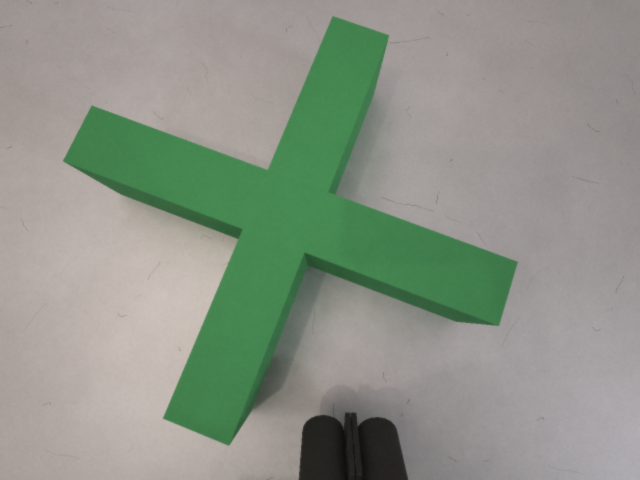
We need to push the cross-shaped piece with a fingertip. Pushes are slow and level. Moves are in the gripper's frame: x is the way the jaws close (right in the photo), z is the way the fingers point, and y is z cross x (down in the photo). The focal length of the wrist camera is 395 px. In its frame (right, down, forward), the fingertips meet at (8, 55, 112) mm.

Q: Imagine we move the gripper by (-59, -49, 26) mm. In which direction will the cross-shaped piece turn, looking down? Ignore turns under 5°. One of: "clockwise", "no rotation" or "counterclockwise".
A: clockwise
